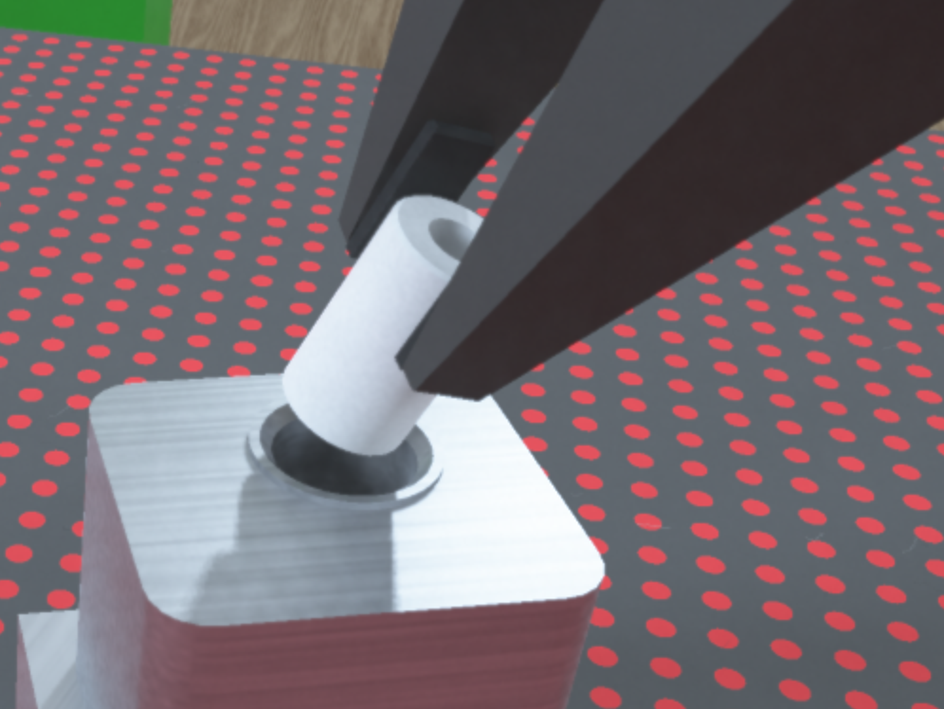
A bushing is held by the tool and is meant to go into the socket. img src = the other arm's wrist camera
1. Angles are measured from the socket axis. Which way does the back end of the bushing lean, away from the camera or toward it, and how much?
Toward the camera, 4 degrees.

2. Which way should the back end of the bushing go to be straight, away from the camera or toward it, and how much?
Away from the camera, 4 degrees.

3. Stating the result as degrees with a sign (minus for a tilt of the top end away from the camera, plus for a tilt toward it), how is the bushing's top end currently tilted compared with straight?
+4°

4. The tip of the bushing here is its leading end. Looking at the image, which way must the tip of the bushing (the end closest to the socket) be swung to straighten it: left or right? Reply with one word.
right

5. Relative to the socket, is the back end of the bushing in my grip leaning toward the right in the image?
Yes

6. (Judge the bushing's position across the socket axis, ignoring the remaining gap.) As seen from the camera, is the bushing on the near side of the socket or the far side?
far

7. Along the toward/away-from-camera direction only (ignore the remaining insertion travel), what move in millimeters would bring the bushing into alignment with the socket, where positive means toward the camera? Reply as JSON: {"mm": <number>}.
{"mm": 0.7}

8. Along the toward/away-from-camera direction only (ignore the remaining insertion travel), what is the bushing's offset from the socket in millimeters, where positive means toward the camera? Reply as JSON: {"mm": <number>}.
{"mm": -0.7}

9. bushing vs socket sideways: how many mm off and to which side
1.0 mm, left

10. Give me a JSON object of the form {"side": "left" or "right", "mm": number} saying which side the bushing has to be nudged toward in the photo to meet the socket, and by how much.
{"side": "right", "mm": 1.0}

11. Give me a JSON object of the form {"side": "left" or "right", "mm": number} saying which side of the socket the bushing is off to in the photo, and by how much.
{"side": "left", "mm": 1.0}
